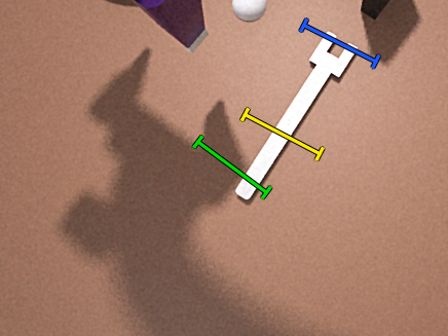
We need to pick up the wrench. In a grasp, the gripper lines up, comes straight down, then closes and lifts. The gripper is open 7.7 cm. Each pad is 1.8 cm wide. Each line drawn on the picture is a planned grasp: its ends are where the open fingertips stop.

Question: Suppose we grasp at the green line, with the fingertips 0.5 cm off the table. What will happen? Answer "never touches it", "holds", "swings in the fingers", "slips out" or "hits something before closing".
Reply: holds
